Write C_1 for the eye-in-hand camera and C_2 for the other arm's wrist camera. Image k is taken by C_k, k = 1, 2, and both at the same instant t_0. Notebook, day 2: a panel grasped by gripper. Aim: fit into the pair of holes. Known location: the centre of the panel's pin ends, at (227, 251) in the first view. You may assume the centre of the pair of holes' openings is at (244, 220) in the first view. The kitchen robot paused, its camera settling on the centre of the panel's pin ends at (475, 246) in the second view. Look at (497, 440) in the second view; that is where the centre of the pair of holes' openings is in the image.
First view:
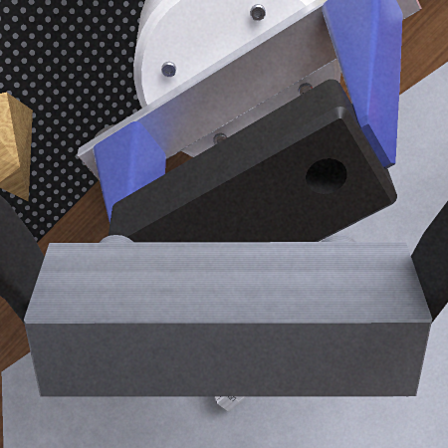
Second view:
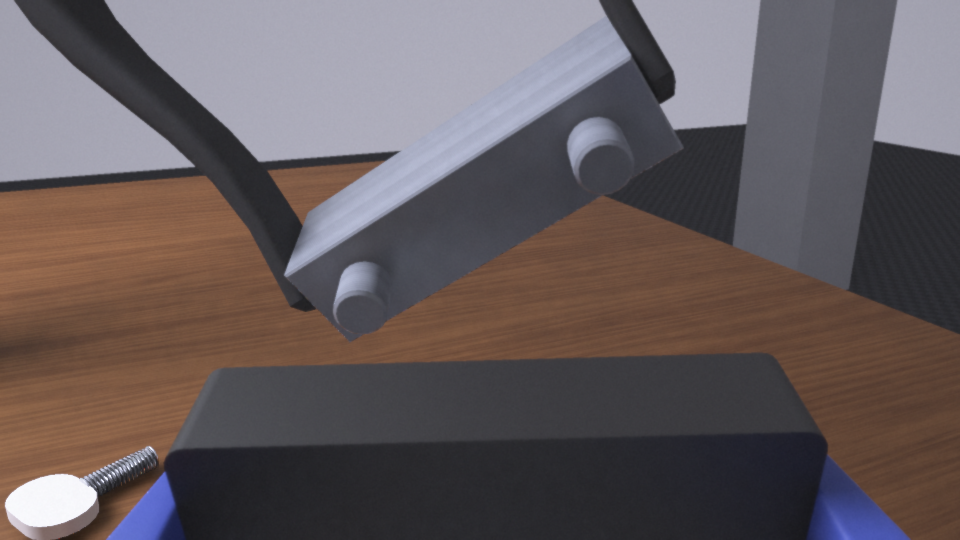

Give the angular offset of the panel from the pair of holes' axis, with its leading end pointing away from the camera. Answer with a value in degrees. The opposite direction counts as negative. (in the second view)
4.1

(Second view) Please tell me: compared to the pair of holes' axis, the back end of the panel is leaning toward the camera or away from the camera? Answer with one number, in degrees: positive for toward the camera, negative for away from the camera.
4.1

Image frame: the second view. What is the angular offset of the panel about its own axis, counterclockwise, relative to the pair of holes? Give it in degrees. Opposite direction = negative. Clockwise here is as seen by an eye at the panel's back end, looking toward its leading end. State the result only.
-32.3

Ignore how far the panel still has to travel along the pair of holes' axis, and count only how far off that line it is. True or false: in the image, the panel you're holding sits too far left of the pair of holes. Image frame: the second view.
True

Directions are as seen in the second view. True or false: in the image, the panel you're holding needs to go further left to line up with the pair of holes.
False

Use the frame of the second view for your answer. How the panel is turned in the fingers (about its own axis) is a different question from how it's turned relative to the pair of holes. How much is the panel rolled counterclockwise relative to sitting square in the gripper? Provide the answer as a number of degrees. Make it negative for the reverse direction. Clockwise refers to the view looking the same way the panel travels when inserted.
0.0

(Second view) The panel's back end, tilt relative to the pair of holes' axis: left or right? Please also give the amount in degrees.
Left, 0.6°

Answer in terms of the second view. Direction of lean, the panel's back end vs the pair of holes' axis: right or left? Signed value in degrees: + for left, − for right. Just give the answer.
0.6

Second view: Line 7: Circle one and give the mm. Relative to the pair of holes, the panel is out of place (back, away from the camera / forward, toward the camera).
Forward, toward the camera, 13.7 mm
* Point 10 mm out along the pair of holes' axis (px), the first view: (246, 244)
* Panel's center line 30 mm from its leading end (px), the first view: (227, 345)
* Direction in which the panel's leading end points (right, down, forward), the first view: [0.01, -0.61, 0.79]
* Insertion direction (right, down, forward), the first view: [-0.02, -0.66, 0.75]
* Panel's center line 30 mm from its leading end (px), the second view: (473, 165)
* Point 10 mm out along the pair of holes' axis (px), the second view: (496, 393)
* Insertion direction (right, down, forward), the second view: [0.00, 0.47, -0.88]
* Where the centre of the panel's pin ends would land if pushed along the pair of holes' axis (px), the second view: (475, 353)
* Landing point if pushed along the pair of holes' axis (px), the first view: (223, 176)

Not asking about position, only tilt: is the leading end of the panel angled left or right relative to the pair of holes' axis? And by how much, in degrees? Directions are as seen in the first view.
Right, 1.5°
